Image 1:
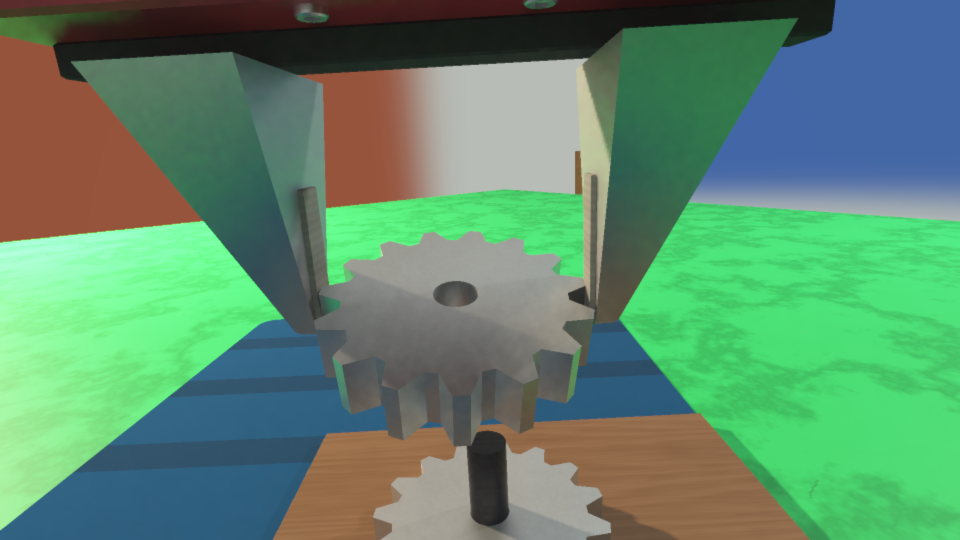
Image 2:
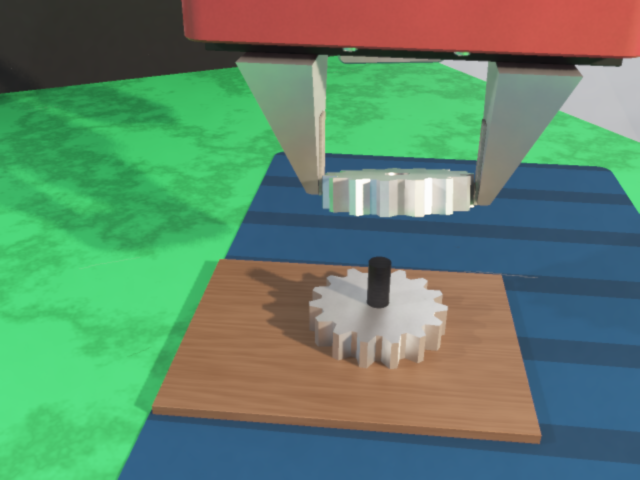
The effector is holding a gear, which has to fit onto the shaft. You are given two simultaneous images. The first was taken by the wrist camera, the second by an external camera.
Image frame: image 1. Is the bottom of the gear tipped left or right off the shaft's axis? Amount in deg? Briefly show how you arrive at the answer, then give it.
Bottom at (456, 338)
10 mm back along its center line: (455, 300)
If it were straight, that would be at (453, 294)
The difference has a component of 2.1 px right
At about 4.89 px/mm, that's 2.1 / 4.89 = 0.4 mm
Its tail end leans asin(0.4 / 10) = 2° that way, so its bottom points left
Answer: left, 2 degrees
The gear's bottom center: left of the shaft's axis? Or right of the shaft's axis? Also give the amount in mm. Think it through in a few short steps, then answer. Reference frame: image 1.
Bottom at (456, 338), shaft at (486, 442)
Gap along the axis ≈ 24.5 mm
Pushed straight on, it lands at (463, 440)
Its miss has a component of 22.6 px left
Scale that way ≈ 4.46 px/mm
Offset = 22.6 / 4.46 = 5.1 mm
Answer: left, 5.1 mm
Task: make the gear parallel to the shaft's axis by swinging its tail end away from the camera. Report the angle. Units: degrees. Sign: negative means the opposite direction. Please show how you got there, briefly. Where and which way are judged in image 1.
If it were straight, the gear would be seen about 68° from end-on
It's seen about 50° from end-on
Its tail end leans 68 - 50 = 18° towards the camera, so its bottom points away from the camera
Answer: 18
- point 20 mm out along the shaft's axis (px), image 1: (481, 359)
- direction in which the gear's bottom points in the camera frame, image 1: [-0.01, 0.85, 0.53]
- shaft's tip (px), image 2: (380, 262)
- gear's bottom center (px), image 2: (397, 206)
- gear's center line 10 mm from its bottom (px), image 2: (397, 178)
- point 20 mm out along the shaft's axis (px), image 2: (382, 215)
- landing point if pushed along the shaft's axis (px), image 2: (393, 264)
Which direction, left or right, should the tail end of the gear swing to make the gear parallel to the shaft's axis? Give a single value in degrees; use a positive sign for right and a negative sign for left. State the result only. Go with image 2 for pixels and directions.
3
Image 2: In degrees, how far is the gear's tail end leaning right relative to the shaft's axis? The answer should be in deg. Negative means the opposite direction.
-3
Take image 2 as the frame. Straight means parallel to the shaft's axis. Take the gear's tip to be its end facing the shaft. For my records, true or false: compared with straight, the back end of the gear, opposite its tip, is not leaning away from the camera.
False
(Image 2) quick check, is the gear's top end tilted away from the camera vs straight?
yes
